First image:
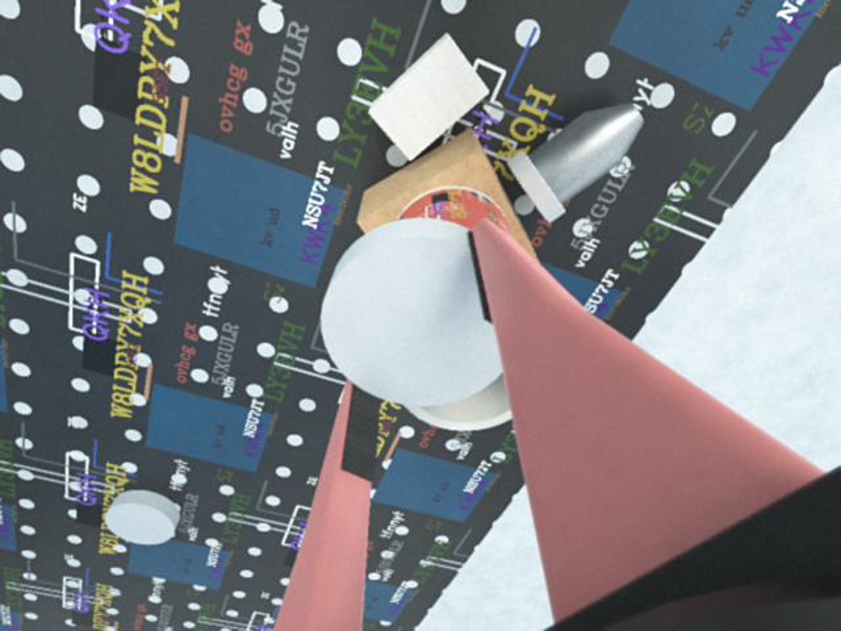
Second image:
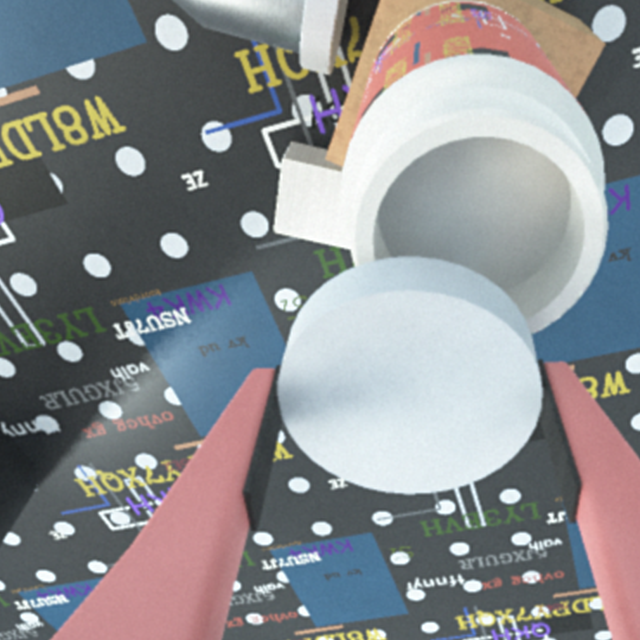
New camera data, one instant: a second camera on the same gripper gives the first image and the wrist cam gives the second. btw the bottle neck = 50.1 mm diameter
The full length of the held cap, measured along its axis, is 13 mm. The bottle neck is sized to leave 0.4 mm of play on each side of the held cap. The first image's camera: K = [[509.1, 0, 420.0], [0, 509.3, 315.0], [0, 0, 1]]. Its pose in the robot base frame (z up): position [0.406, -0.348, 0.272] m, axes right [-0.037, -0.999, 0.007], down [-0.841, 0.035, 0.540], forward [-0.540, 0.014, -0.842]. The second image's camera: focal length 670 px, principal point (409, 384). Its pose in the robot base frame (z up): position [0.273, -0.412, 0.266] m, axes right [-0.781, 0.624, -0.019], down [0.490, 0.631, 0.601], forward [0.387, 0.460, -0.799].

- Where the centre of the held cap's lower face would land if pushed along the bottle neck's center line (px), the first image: (421, 303)
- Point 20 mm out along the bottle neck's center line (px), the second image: (485, 294)
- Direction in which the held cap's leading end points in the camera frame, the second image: [0.02, -0.63, 0.78]
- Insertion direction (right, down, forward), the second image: [0.02, -0.60, 0.80]
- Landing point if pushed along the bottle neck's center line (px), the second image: (410, 363)
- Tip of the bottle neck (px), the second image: (477, 243)
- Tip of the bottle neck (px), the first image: (468, 376)
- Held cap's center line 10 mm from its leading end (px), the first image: (421, 324)
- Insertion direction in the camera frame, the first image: [-0.01, -0.54, 0.84]
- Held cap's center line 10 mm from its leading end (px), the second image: (409, 395)
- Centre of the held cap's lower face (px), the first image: (421, 305)

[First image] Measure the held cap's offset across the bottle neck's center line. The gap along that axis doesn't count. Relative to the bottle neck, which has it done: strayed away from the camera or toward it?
toward
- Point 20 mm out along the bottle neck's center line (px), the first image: (474, 421)
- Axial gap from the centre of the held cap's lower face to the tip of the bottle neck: 1.0 mm
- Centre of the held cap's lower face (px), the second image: (410, 365)
